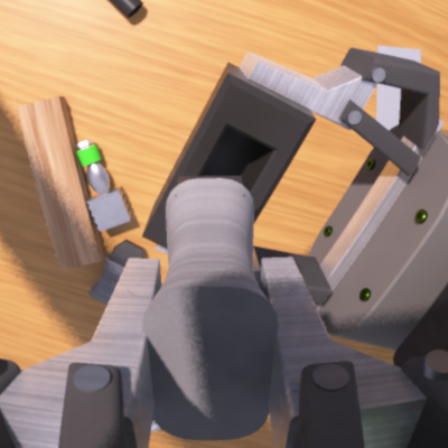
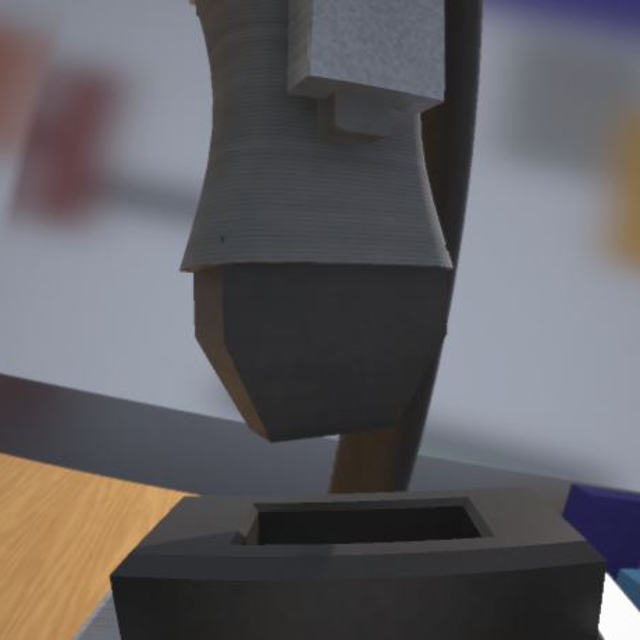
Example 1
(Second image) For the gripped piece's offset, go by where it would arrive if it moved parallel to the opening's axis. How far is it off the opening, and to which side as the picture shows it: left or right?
5 mm to the left
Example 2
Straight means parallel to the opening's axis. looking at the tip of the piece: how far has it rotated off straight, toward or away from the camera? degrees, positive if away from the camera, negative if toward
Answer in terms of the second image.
+2°
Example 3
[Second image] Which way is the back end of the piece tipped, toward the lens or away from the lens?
Toward the lens
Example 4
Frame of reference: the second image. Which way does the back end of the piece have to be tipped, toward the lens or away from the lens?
Away from the lens
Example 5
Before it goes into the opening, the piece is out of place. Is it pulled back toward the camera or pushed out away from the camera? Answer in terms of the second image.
Pushed out
